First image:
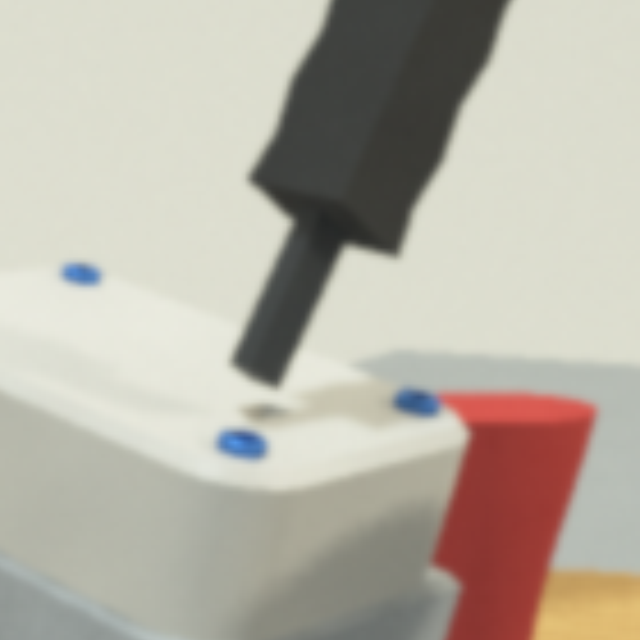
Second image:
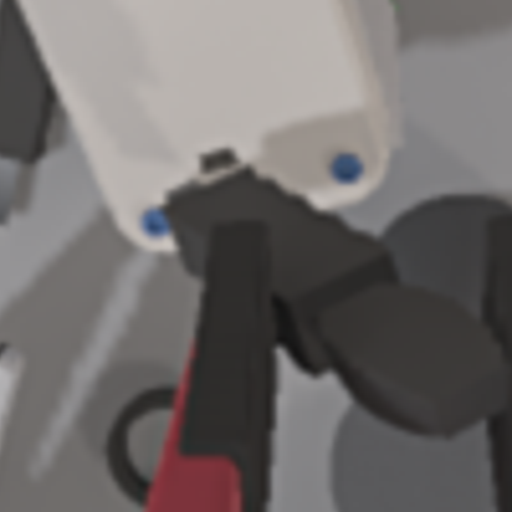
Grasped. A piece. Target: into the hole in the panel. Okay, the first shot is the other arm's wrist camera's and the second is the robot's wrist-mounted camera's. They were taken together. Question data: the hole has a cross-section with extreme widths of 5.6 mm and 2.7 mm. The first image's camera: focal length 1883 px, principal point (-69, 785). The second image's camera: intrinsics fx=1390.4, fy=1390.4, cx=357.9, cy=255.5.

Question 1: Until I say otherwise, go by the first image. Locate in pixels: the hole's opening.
(261, 410)
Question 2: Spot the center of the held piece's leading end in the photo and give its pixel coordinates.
(251, 376)
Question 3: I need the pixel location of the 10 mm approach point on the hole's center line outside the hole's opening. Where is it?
(289, 292)
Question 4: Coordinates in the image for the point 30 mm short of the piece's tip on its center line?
(414, 19)
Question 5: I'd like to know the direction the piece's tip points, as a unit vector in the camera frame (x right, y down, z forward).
[-0.40, 0.91, 0.11]
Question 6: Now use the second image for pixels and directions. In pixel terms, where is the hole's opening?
(217, 160)
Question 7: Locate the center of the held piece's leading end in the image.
(182, 194)
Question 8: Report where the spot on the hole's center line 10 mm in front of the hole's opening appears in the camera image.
(209, 195)
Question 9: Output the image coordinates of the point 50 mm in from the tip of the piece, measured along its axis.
(348, 311)
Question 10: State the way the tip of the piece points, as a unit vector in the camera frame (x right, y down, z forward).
[-0.41, -0.25, 0.88]
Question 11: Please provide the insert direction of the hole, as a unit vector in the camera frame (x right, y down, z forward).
[0.00, -0.47, 0.88]
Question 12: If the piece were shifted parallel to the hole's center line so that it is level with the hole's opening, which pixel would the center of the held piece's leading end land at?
(186, 180)
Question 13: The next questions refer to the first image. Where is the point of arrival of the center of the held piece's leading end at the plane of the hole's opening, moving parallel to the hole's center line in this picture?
(240, 423)
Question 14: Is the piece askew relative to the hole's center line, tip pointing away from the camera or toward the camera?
toward
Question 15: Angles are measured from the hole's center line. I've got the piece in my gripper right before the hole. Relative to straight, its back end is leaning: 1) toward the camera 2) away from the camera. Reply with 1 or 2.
2
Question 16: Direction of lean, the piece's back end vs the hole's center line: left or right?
right
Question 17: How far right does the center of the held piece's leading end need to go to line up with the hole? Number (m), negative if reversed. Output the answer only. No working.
+0.001
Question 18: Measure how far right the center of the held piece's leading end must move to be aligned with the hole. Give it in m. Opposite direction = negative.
+0.001
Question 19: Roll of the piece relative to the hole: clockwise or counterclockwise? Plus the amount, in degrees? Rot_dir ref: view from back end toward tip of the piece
Unclear from this view: somewhere between 26° clockwise and 5° counterclockwise. A closer look or another angle would help.
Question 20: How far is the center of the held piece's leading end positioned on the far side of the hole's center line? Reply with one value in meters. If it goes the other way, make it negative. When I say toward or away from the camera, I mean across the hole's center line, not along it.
-0.005
